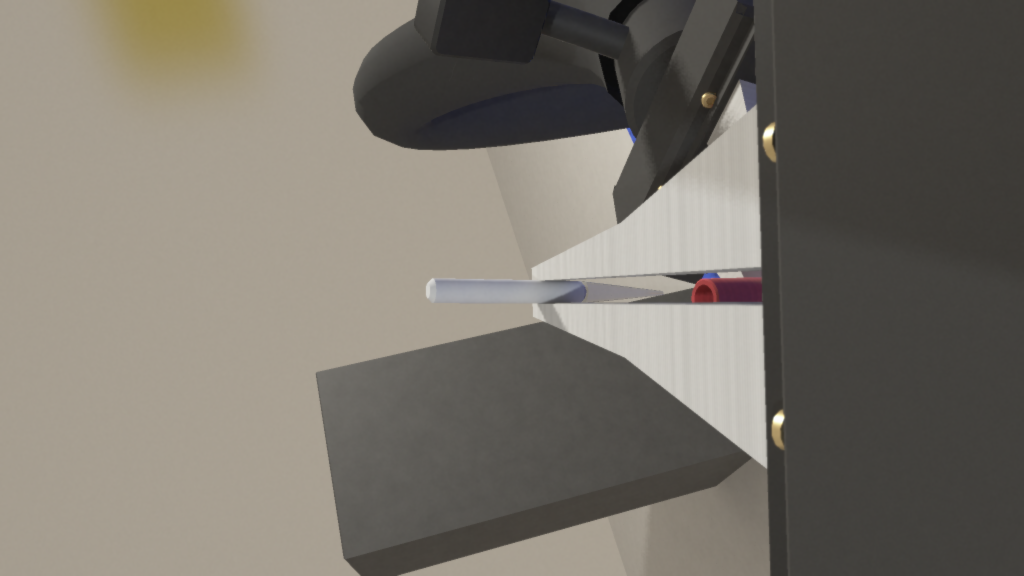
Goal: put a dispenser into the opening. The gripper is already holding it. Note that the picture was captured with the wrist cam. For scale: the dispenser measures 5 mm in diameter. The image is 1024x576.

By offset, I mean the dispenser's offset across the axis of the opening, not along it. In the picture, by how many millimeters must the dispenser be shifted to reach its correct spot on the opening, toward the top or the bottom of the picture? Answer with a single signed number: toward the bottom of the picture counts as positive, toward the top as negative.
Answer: +1.8 mm
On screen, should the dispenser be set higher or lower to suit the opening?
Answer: lower
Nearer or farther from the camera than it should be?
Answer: farther
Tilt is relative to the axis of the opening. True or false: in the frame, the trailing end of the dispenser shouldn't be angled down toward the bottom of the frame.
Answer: False
